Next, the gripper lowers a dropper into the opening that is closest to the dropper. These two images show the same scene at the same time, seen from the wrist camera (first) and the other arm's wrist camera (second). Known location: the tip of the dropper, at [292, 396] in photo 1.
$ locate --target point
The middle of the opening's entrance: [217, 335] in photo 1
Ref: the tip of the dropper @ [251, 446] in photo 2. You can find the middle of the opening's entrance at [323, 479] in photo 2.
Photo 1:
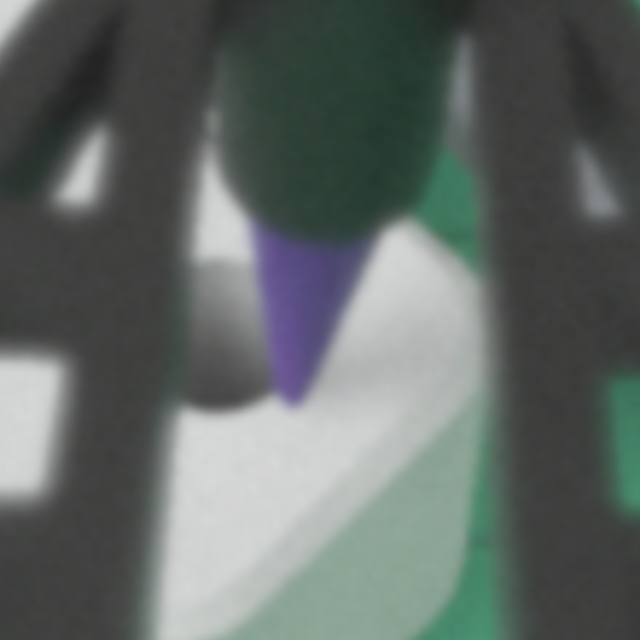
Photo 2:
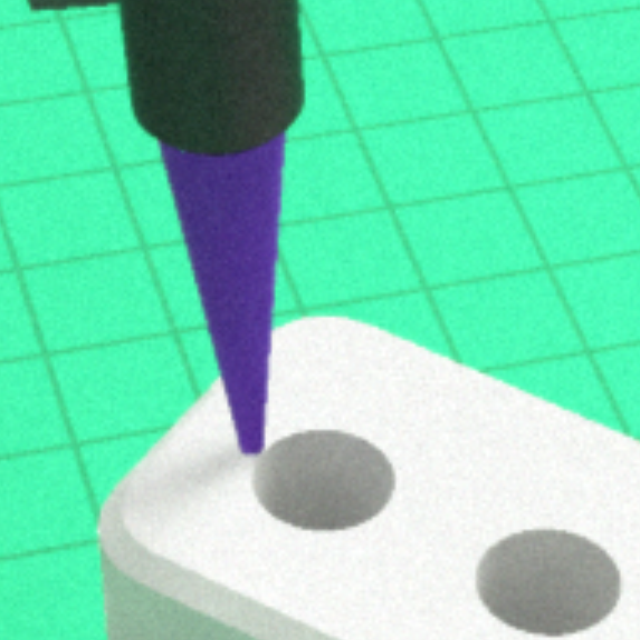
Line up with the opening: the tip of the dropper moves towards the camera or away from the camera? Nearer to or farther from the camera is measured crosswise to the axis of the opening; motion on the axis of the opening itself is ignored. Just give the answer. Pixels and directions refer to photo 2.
towards

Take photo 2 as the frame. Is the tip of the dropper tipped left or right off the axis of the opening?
right

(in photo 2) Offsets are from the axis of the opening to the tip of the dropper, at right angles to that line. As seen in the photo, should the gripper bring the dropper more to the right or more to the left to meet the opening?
It should bring it more to the right.

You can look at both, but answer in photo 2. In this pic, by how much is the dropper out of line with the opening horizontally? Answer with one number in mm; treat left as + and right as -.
+4.7 mm
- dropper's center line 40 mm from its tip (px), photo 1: [340, 23]
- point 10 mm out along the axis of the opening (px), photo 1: [212, 255]
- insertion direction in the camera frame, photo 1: [-0.02, 0.58, 0.81]
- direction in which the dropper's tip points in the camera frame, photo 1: [-0.08, 0.58, 0.81]
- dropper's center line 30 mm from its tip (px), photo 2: [216, 85]
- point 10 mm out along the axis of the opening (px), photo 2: [323, 369]
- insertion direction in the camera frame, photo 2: [-0.06, 0.62, 0.78]
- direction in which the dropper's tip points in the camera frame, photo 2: [-0.01, 0.62, 0.79]
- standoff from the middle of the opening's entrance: 0.2 mm
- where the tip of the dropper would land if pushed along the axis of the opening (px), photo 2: [251, 449]
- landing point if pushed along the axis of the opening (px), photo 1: [292, 397]

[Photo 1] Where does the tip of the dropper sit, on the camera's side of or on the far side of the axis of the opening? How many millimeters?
camera's side, 3.9 mm
